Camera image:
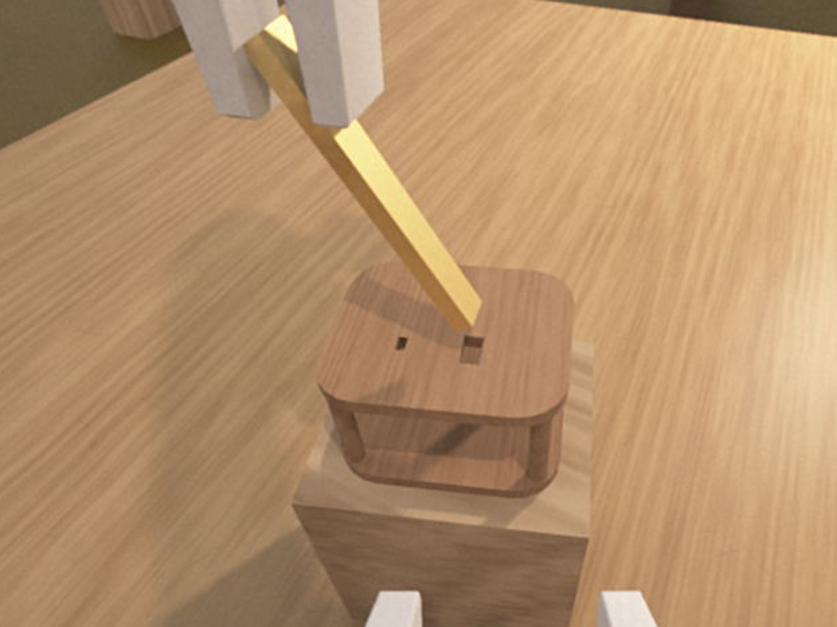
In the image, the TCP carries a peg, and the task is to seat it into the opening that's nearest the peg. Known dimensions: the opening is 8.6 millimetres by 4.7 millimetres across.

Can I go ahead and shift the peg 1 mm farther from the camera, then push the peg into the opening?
No. That move goes the wrong way. Tilt the peg's tail end 28° right and 10° closer to the camera, pivoting on its lower end. Twist it 6° counterclockwise, as seen from its tail end. Move the peg 1 mm closer to the camera. Then slide it straight in.
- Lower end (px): (468, 316)
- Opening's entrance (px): (471, 349)
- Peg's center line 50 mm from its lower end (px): (323, 115)
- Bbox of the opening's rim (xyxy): [458, 335, 483, 364]
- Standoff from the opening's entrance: 10 mm
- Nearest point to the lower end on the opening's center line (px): (469, 318)
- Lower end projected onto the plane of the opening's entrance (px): (470, 347)
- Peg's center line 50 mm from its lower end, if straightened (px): (455, 92)
